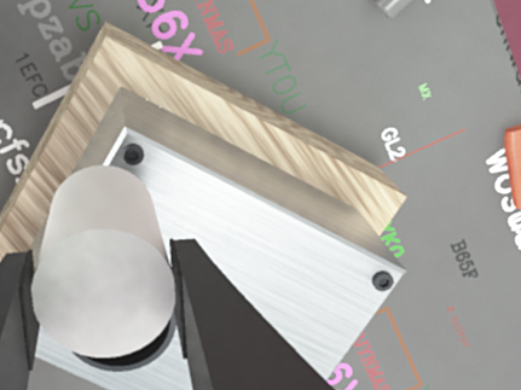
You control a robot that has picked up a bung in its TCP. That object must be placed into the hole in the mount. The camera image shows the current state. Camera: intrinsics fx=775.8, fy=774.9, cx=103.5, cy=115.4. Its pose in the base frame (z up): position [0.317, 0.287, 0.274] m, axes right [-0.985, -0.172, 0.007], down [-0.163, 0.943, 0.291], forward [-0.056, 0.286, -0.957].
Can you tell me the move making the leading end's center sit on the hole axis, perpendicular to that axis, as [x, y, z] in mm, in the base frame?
[-10.2, 33.0, 0.0]
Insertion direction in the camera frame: [-0.01, -0.29, 0.96]
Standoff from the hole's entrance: 3.6 mm
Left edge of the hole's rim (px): (66, 323)
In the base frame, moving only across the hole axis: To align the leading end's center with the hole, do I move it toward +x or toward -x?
-x
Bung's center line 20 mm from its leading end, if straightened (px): (103, 248)
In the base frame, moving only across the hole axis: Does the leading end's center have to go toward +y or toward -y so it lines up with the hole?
+y
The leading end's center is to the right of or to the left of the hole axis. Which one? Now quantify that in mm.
3.3 mm left
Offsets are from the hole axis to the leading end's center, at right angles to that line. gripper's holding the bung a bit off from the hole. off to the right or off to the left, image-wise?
to the left
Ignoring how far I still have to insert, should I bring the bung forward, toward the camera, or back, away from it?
I should bring it back.
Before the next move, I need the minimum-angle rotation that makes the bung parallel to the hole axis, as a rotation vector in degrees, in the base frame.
[0, 0, 0]
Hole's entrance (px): (118, 321)
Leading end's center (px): (102, 214)
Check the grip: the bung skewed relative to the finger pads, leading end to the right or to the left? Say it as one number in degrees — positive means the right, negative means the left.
0
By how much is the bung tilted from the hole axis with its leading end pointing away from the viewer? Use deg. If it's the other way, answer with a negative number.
0
